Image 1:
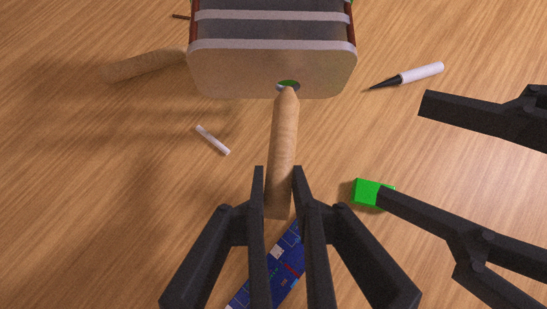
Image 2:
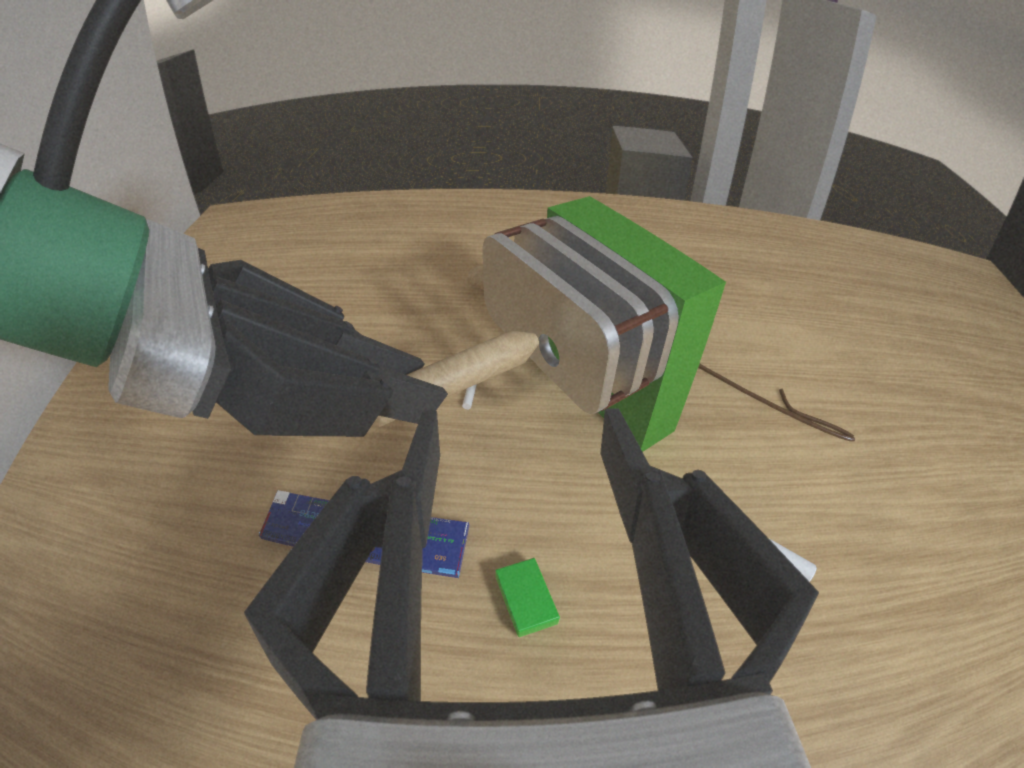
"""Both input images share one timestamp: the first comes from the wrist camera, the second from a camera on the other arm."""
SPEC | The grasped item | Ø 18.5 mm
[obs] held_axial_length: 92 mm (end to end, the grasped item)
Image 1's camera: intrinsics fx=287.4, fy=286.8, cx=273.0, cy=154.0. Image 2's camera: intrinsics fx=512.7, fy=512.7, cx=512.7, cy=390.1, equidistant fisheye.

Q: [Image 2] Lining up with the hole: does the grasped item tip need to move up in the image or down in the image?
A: down
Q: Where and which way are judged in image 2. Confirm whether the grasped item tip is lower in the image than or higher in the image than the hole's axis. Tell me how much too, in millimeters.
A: 8.5 mm higher
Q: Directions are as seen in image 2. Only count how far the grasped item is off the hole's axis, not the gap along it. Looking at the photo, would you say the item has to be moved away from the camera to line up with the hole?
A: Yes
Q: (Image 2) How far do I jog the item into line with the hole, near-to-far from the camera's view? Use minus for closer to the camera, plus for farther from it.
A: +8.2 mm
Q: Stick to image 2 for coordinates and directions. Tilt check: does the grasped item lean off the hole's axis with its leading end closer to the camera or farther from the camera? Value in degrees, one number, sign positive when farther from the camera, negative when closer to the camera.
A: -9.5
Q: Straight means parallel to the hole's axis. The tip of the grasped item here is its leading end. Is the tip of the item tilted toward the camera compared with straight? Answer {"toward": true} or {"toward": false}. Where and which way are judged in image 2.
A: {"toward": true}
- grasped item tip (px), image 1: (288, 88)
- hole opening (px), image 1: (287, 86)
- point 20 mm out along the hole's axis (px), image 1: (288, 110)
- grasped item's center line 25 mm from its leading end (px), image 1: (284, 121)
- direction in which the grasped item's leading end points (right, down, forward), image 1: [0.10, -0.97, 0.20]
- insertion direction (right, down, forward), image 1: [-0.02, -0.95, 0.31]
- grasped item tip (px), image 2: (536, 339)
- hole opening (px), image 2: (548, 350)
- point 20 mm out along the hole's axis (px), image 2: (518, 364)
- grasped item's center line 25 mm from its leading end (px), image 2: (493, 357)
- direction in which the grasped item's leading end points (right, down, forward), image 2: [0.89, -0.40, 0.22]
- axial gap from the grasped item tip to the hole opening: 8.4 mm
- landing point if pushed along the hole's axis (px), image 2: (548, 333)
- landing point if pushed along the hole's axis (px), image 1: (287, 78)
